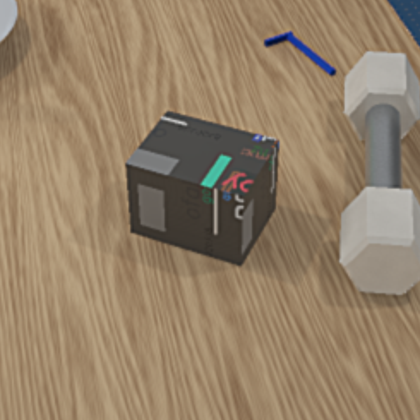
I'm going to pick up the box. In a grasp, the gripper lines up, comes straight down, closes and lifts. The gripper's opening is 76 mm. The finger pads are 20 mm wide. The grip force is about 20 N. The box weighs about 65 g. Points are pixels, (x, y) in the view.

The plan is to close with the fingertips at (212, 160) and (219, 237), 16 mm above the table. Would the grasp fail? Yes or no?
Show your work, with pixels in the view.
Way in: a finger hits the box at (238, 192).
Answer: Yes
